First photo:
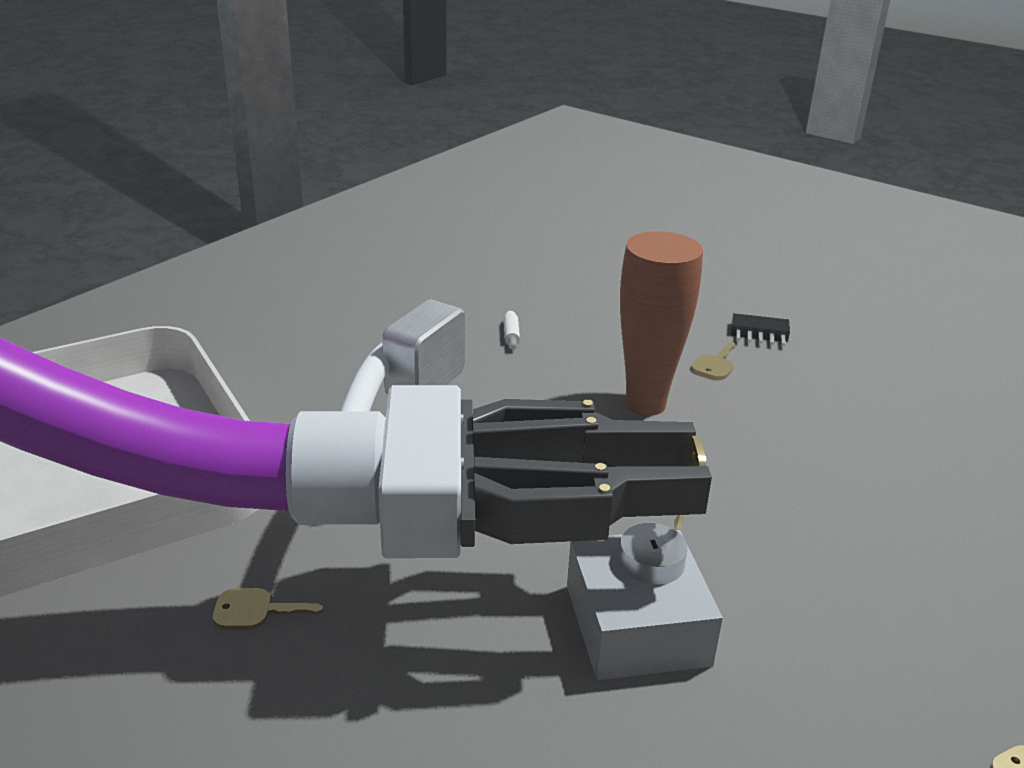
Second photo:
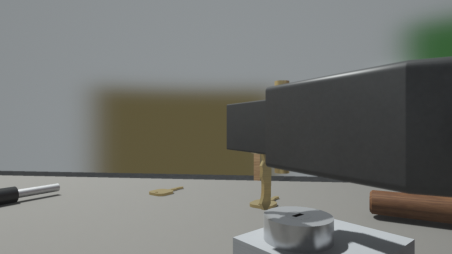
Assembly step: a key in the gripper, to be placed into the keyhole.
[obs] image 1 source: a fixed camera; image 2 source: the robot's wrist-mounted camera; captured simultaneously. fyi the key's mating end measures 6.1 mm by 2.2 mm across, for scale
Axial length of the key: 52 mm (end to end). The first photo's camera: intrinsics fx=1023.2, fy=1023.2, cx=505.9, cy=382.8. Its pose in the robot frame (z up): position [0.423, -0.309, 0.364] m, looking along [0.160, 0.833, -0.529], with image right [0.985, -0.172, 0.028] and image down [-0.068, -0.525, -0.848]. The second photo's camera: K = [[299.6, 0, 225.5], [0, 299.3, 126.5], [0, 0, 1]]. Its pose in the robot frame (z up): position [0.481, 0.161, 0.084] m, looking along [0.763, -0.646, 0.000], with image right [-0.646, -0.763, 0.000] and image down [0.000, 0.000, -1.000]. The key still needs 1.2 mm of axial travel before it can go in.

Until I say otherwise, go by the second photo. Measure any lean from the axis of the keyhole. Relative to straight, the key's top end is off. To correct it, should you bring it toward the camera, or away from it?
toward
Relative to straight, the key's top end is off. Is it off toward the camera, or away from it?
away
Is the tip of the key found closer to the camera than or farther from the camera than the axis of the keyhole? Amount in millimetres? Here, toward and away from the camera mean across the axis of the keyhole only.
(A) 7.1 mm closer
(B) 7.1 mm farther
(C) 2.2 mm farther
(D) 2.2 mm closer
C
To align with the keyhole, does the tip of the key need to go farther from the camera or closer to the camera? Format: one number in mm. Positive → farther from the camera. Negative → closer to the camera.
-2.2
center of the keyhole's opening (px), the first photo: (654, 544)
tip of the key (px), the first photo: (676, 528)
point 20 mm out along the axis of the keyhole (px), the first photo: (658, 511)
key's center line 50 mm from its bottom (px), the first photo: (698, 450)
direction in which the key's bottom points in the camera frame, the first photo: [-0.10, 0.79, 0.60]
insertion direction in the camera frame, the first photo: [-0.03, 0.85, 0.53]
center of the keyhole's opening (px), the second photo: (297, 215)
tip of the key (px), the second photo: (264, 209)
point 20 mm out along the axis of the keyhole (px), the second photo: (297, 172)
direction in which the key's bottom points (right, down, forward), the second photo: [-0.04, 0.99, -0.11]
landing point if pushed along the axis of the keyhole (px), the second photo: (264, 212)
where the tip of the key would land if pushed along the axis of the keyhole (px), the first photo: (675, 530)
